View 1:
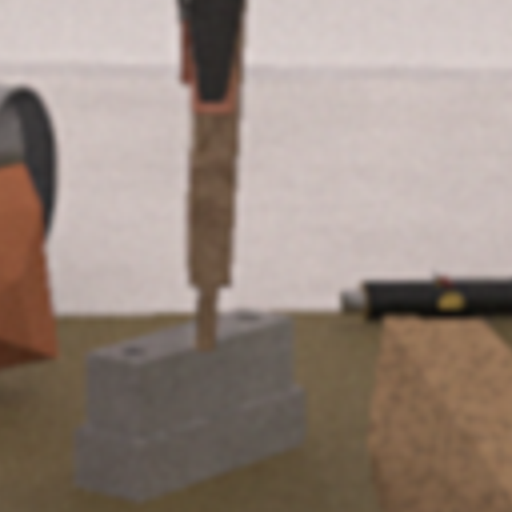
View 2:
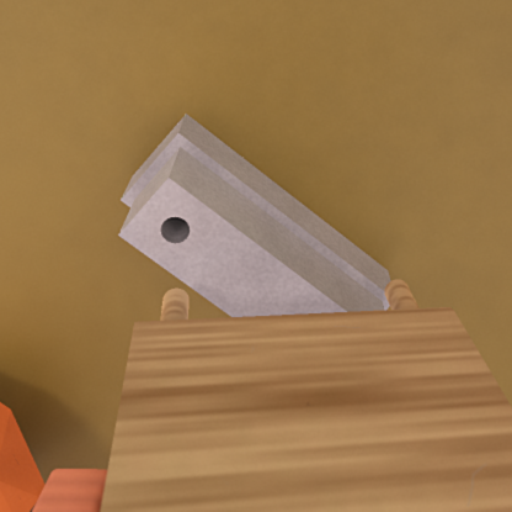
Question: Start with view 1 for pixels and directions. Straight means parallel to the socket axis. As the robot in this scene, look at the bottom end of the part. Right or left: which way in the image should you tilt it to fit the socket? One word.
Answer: right
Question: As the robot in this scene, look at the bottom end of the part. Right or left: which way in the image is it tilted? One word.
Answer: left
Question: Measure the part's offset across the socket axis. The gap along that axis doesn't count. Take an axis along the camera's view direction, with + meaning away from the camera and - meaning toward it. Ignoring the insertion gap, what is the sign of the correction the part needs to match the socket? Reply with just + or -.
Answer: +
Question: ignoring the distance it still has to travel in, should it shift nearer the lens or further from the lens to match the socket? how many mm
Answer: further from the lens, 5 mm
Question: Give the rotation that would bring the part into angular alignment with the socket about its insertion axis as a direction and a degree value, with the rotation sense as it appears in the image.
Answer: clockwise 39 deg
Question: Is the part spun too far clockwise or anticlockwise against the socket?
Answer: anticlockwise
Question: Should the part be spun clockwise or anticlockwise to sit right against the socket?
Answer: clockwise
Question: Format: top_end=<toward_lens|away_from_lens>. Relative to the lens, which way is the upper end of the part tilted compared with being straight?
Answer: top_end=toward_lens
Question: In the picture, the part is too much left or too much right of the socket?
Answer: Too much right
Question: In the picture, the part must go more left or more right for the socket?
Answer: More left
